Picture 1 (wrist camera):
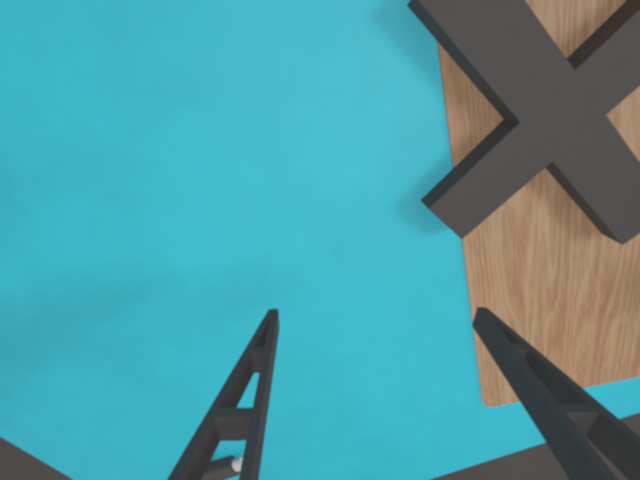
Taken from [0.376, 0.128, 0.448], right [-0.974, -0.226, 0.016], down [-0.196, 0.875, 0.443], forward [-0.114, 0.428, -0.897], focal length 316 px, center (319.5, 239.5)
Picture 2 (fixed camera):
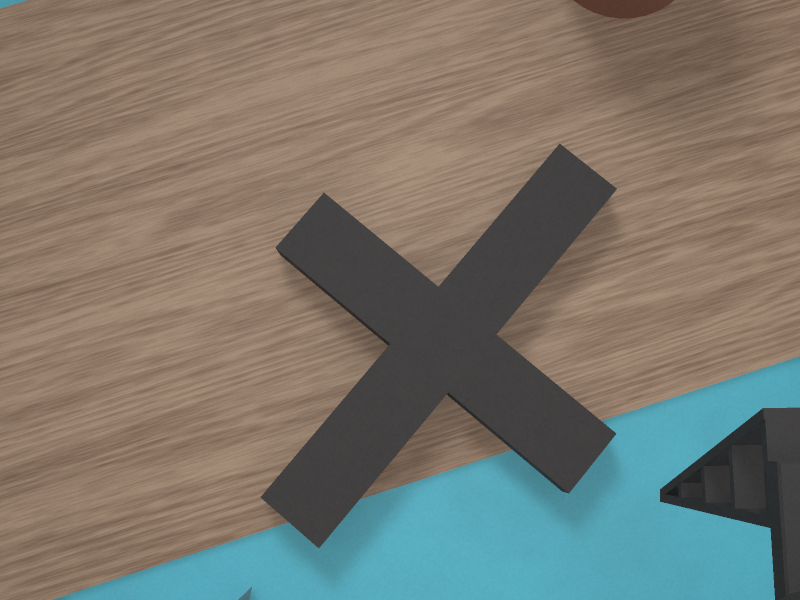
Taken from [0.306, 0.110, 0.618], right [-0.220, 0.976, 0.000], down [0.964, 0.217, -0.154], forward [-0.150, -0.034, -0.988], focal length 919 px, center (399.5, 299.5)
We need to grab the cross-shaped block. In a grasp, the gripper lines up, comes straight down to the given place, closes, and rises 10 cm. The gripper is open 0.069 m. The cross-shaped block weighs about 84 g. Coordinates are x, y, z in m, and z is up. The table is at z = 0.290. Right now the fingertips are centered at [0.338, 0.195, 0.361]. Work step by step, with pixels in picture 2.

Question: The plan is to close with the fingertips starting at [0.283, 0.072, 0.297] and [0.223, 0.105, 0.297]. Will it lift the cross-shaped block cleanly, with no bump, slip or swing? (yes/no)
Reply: Open fingertips: [307, 355] and [436, 211]
Their height above the table: 0.007 m
Way in: clear.
The fingers overlap it by 0.006 m from their tips.
Width at the pads: 0.025 m
Once gripped, the pads press on it head-on.
Weight: about 84 g
Center of mass: [442, 341], 0.032 m horizontally from the middle of where it's gripped
The pads can hold that.
Answer: yes
